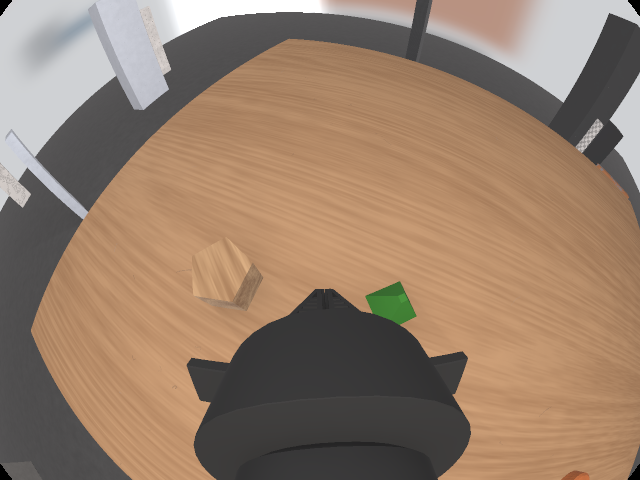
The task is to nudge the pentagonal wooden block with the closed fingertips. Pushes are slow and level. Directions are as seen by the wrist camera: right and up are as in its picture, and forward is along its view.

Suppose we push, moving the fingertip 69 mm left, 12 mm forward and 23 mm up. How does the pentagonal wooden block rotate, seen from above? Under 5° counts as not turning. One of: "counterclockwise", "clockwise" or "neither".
counterclockwise
